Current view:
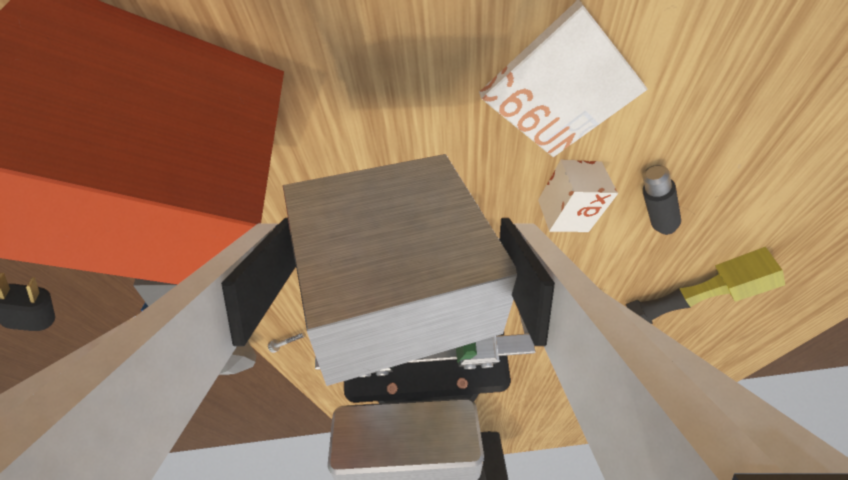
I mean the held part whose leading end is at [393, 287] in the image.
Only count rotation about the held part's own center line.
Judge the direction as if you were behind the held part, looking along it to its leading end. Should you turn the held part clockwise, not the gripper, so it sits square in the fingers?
yes

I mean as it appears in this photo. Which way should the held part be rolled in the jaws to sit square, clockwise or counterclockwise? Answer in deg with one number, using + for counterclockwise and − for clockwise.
-18

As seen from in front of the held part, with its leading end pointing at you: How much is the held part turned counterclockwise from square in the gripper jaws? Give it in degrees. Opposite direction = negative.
-18

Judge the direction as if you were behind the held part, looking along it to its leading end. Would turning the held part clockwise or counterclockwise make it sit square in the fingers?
clockwise
